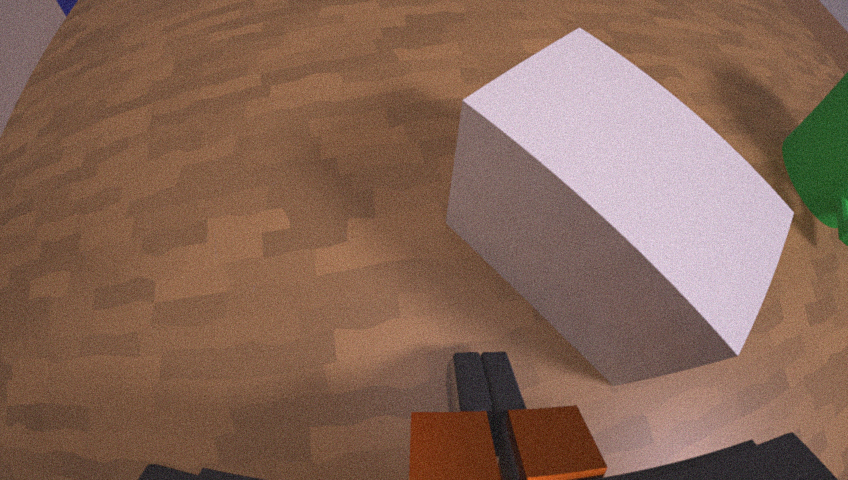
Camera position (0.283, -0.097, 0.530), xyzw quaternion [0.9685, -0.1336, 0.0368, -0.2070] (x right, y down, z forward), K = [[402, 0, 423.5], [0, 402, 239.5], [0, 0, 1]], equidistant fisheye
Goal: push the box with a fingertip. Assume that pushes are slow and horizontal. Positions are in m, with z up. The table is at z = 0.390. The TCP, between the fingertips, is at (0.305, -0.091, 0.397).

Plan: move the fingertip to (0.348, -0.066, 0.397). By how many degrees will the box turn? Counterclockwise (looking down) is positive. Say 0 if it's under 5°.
0

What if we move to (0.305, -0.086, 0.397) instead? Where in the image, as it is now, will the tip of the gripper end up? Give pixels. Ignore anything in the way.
(473, 361)

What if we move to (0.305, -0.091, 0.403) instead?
(481, 373)

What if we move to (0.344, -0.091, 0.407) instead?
(590, 334)
